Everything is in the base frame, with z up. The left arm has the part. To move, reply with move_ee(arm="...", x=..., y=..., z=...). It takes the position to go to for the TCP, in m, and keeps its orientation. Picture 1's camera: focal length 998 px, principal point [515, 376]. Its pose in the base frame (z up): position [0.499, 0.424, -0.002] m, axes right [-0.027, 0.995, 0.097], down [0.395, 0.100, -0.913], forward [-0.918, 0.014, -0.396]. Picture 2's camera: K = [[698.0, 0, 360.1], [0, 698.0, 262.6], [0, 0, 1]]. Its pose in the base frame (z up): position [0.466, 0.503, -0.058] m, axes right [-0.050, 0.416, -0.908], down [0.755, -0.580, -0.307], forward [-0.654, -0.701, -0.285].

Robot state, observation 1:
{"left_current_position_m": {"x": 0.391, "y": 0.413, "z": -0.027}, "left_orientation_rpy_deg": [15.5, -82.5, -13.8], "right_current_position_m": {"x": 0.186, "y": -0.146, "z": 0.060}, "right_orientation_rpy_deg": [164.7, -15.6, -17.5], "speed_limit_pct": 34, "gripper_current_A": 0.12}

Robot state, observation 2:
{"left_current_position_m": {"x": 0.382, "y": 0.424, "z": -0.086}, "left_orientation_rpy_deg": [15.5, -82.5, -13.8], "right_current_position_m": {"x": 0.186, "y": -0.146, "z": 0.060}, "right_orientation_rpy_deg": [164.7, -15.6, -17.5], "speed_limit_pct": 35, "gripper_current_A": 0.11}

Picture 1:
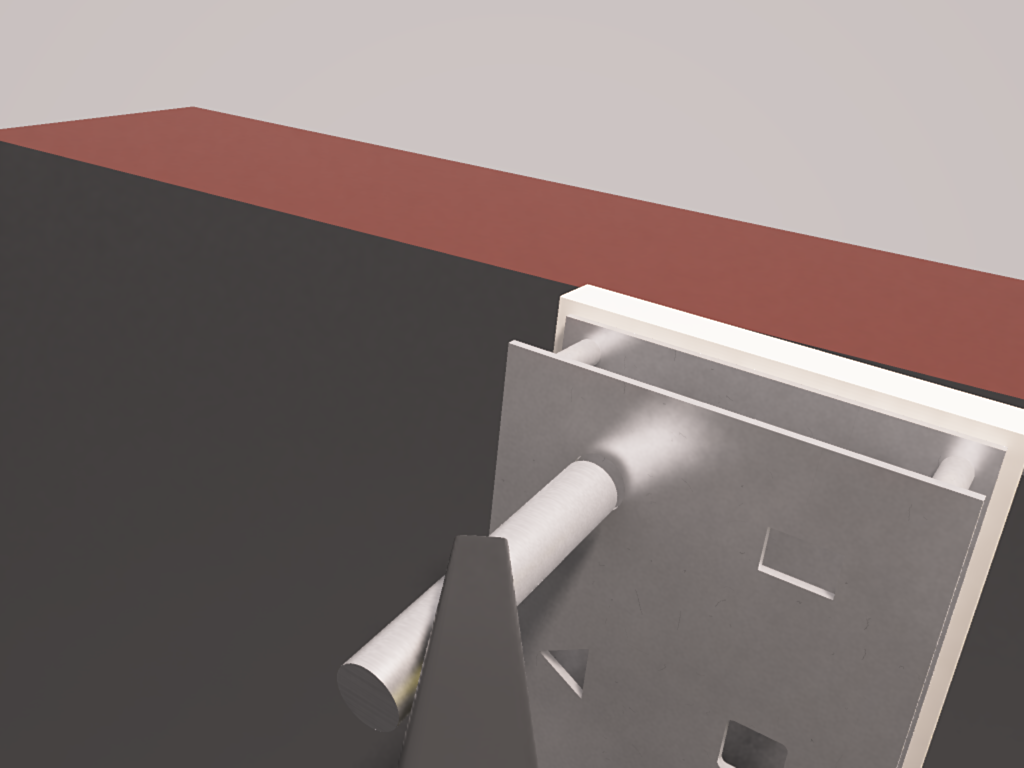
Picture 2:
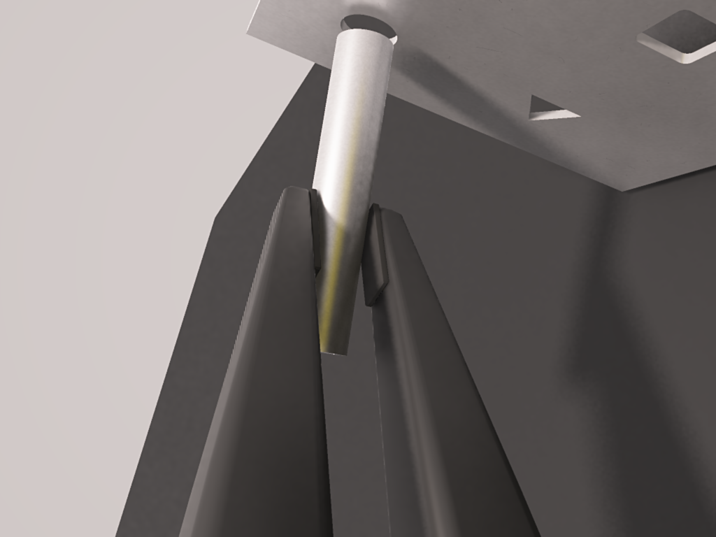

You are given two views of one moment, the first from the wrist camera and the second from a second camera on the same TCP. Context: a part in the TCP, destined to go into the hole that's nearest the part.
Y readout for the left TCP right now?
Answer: 0.424 m
